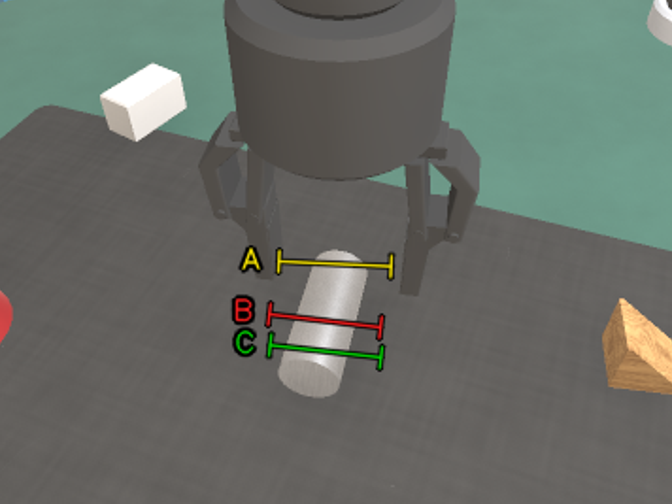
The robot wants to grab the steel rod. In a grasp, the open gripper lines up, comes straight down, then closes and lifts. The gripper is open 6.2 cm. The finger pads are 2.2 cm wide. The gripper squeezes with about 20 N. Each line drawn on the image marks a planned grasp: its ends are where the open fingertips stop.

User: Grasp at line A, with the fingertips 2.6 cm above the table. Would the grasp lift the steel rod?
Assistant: No
